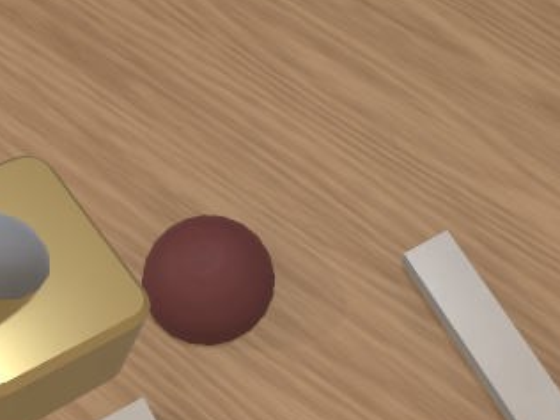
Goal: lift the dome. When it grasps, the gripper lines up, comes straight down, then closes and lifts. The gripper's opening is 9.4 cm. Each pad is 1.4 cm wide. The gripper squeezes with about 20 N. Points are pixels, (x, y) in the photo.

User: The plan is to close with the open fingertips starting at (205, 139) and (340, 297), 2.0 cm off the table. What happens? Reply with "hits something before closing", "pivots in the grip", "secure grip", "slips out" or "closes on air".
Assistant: closes on air
